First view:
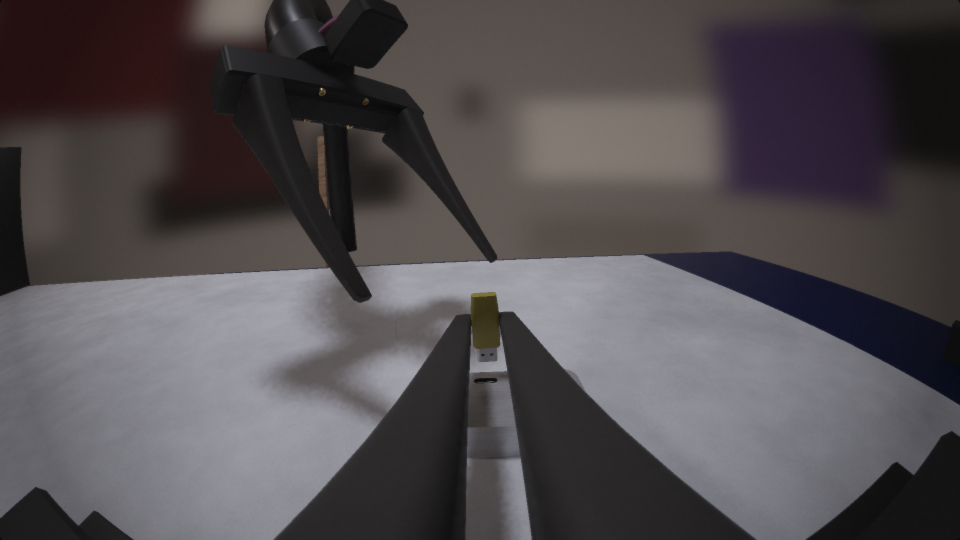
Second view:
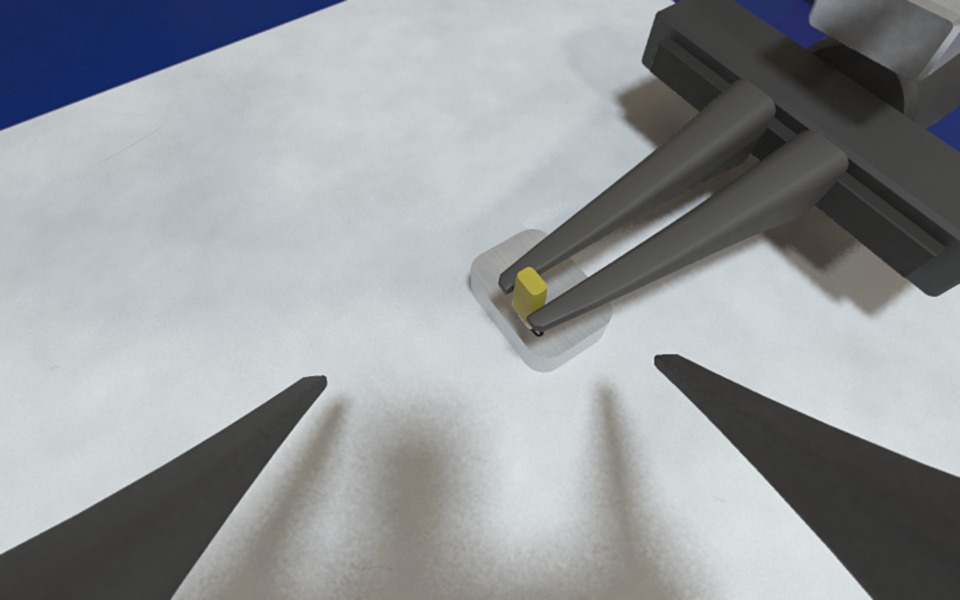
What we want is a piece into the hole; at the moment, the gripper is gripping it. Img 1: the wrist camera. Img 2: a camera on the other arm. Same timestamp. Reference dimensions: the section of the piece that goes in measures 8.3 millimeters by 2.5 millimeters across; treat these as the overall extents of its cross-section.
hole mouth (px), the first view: [485, 380]
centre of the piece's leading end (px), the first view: [487, 360]
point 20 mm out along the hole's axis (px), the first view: [484, 336]
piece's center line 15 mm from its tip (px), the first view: [485, 327]
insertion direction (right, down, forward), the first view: [0.04, 0.98, 0.21]
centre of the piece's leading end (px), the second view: [525, 320]
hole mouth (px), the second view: [533, 326]
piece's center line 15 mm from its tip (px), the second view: [528, 300]
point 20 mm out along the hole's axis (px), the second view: [539, 299]
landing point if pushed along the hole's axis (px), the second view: [523, 328]
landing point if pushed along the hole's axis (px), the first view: [488, 375]
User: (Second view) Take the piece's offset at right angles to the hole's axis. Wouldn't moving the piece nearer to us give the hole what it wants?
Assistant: No
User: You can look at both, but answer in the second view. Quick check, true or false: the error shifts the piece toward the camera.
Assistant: True
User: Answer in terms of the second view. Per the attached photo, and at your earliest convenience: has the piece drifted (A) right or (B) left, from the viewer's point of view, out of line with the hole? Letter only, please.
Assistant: B
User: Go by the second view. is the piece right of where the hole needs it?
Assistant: no
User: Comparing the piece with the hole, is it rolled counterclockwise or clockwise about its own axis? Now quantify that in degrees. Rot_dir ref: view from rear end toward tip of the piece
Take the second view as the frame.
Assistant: 0°
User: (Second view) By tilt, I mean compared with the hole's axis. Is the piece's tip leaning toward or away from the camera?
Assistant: It's leaning away from the camera.
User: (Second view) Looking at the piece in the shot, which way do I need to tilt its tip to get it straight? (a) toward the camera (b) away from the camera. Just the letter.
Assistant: a
